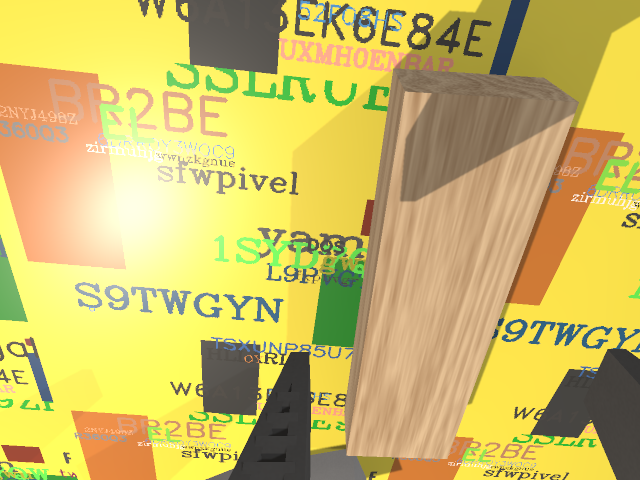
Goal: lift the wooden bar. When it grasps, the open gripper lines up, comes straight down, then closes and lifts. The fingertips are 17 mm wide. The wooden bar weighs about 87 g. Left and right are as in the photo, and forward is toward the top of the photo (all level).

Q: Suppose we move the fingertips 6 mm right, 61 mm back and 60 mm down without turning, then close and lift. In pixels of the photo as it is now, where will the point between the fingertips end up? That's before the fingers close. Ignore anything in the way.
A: (408, 359)

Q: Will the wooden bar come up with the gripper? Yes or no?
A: Yes
